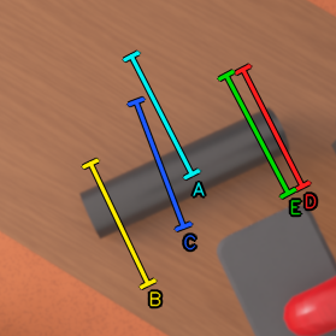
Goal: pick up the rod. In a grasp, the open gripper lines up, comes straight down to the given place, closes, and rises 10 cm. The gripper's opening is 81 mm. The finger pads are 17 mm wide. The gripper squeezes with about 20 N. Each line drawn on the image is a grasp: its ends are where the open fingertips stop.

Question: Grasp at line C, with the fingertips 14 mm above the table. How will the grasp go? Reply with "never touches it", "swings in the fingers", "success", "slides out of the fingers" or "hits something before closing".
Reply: success
